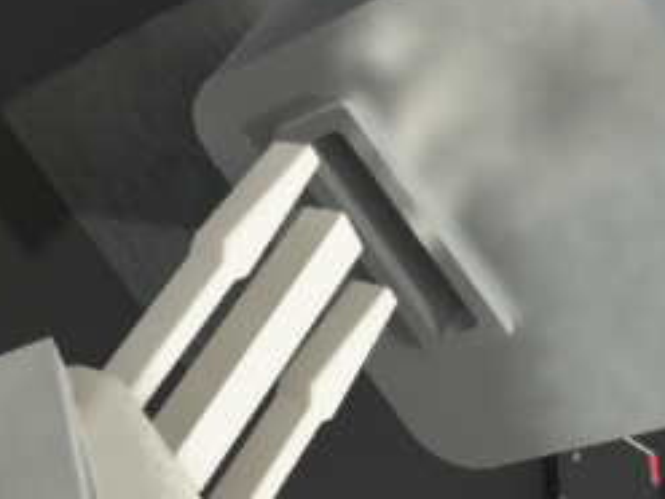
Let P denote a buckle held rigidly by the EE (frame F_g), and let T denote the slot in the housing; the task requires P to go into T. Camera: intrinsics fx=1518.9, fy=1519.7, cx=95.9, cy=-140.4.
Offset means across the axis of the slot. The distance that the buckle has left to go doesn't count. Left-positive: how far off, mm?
5 mm

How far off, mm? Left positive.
5 mm

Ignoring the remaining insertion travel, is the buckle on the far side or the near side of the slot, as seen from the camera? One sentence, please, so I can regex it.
It is on the near side.

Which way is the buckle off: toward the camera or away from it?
Toward the camera, 2 mm.

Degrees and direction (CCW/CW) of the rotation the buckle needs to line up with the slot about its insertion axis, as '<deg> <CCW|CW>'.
18.4 CCW

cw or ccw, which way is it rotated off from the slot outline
cw

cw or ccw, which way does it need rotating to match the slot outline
ccw

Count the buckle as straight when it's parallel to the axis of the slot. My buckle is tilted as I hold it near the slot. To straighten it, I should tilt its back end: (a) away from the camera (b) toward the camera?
b

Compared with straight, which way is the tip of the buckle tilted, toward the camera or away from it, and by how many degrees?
Toward the camera, 17.4°

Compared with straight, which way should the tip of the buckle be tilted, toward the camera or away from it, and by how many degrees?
Away from the camera, 17.4°

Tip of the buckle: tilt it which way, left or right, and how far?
1.9° to the left

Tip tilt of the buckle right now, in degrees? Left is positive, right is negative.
-1.9°
